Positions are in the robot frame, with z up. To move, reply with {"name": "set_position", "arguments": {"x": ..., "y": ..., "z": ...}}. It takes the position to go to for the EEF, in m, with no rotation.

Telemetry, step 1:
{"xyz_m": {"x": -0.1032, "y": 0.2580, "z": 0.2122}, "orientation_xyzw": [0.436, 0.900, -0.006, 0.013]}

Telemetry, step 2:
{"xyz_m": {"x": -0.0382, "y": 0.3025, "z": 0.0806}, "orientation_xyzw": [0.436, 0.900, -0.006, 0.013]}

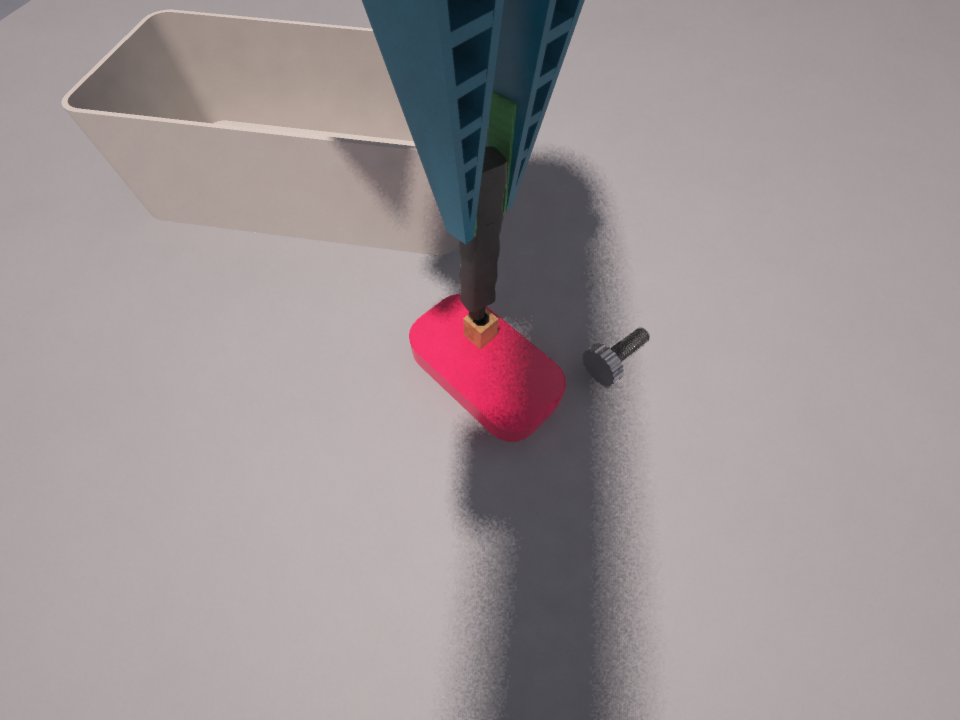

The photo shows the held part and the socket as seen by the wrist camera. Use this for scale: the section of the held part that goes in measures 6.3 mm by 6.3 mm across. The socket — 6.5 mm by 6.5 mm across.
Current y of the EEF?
0.3025
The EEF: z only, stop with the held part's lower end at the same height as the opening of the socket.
{"name": "set_position", "arguments": {"x": -0.0382, "y": 0.3025, "z": 0.0804}}
